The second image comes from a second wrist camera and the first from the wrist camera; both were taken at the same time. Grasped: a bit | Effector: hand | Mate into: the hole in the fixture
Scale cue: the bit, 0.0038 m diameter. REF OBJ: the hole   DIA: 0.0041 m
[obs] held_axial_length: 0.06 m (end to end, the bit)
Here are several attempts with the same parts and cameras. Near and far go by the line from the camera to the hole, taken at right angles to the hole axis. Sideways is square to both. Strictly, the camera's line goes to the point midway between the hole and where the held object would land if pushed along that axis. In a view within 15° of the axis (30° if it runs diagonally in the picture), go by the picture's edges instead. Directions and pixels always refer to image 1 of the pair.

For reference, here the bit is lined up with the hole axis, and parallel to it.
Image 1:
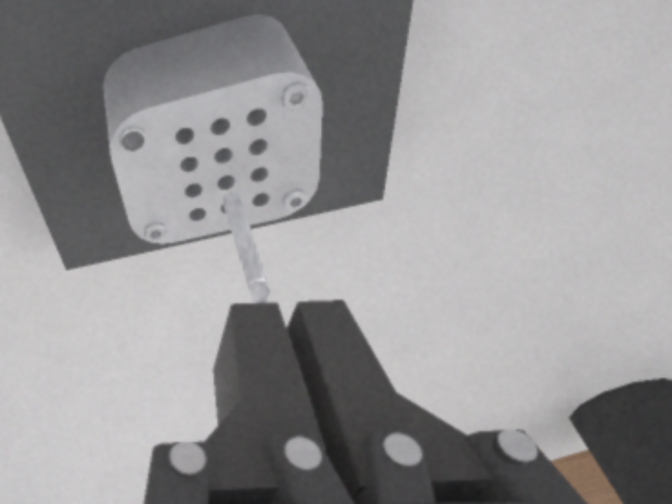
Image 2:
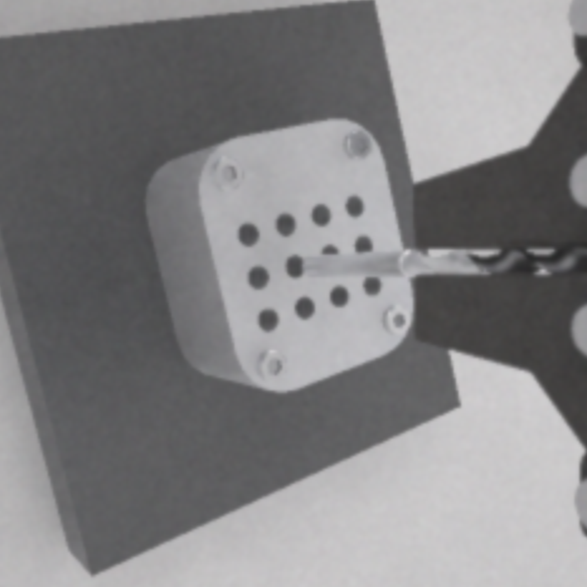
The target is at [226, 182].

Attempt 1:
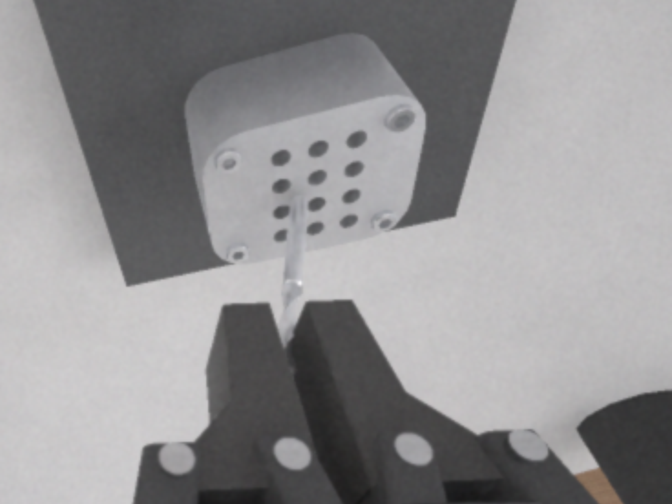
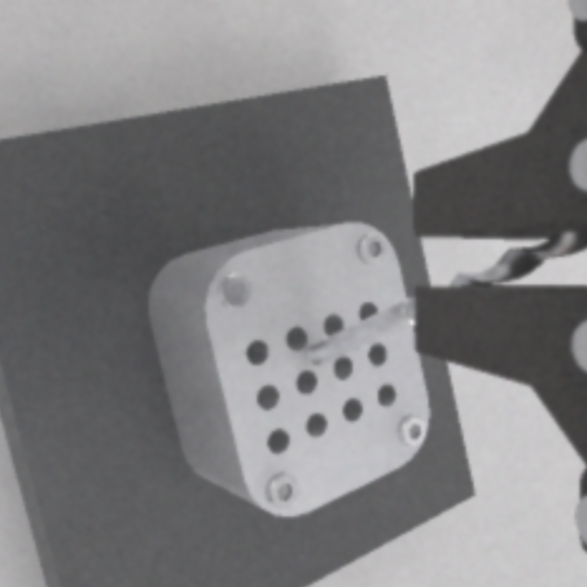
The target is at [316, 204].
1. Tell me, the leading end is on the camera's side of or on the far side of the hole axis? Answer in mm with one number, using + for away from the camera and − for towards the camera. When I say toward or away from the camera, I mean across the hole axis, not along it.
-3.6
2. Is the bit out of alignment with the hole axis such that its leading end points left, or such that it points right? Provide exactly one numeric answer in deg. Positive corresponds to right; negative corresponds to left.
15
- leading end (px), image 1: [299, 201]
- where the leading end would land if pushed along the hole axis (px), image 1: [298, 199]

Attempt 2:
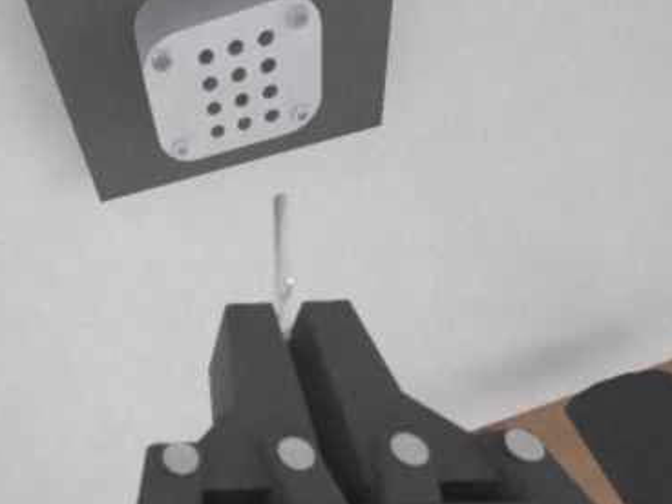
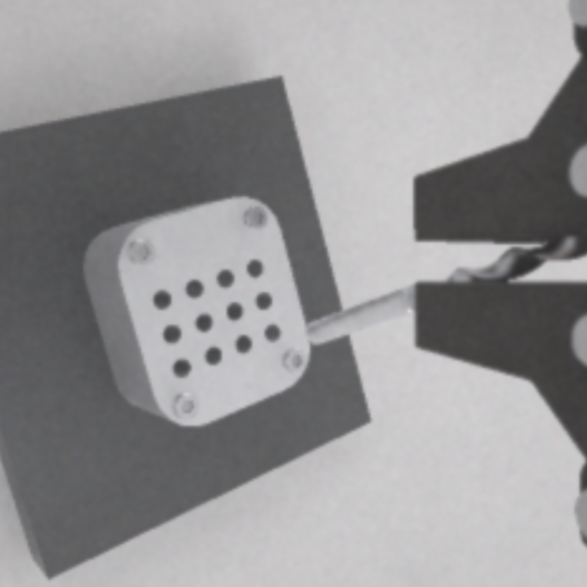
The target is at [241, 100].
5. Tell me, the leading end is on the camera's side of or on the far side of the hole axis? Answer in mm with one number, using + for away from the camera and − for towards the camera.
-1.0
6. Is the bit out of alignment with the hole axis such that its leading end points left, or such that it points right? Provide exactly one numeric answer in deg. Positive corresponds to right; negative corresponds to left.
12
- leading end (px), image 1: [282, 199]
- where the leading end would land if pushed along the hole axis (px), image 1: [241, 96]

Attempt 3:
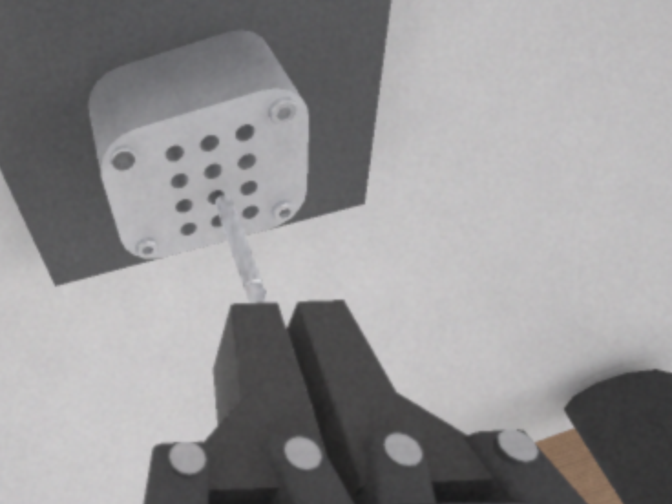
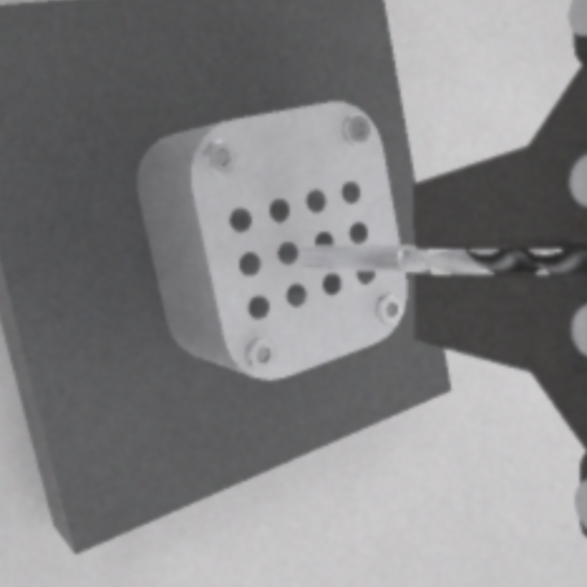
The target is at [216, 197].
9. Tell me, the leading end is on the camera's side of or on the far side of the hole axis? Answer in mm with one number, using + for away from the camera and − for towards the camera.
-1.3
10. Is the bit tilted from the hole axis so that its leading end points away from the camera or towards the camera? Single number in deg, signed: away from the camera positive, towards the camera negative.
2
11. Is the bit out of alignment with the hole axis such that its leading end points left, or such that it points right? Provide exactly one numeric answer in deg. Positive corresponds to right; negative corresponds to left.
1
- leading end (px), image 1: [223, 200]
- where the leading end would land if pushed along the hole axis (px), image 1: [219, 191]
